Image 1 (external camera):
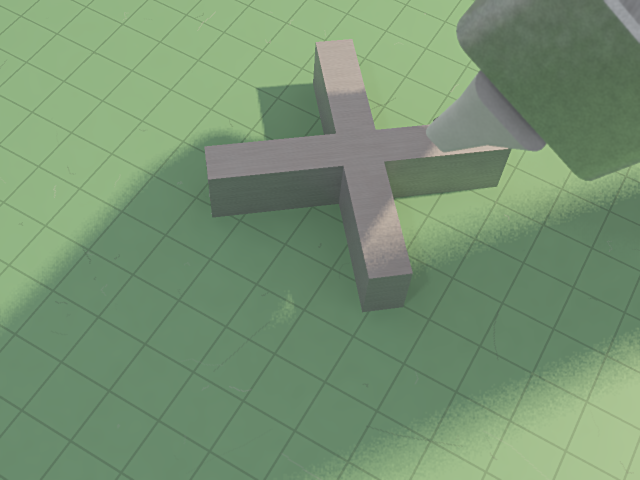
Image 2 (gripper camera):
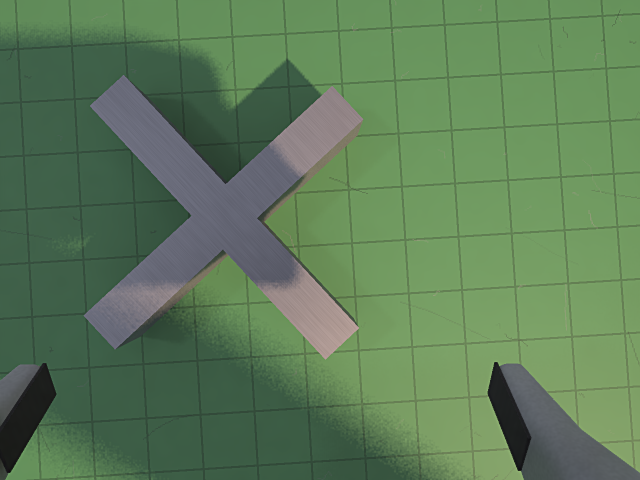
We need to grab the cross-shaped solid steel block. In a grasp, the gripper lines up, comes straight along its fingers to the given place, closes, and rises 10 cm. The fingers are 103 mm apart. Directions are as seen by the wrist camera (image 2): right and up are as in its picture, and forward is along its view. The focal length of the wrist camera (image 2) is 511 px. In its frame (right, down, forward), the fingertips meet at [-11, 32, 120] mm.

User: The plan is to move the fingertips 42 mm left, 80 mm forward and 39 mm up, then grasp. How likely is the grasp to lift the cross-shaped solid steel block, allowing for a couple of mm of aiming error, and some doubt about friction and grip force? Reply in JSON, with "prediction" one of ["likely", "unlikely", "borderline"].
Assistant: {"prediction": "unlikely"}

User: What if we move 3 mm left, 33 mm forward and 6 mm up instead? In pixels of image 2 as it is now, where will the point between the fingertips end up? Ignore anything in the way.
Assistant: [272, 327]

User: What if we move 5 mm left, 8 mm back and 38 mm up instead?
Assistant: [247, 214]

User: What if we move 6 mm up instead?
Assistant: [272, 352]
